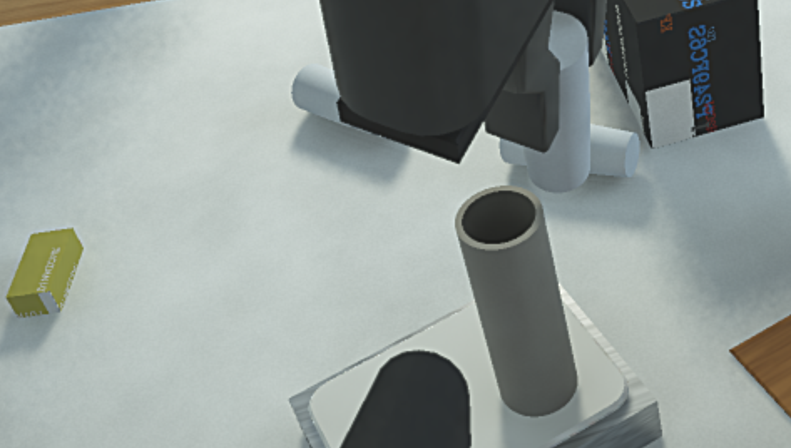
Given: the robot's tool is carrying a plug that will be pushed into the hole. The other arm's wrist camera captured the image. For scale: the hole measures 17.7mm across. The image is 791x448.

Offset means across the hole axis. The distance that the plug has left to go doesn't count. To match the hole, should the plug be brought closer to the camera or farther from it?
Closer
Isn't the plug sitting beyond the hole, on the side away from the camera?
Yes
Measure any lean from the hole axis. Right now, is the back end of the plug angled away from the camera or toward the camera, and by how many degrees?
Toward the camera, 11 degrees
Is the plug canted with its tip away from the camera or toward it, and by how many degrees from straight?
Tip away from the camera, 11°
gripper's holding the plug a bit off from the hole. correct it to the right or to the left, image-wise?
to the left
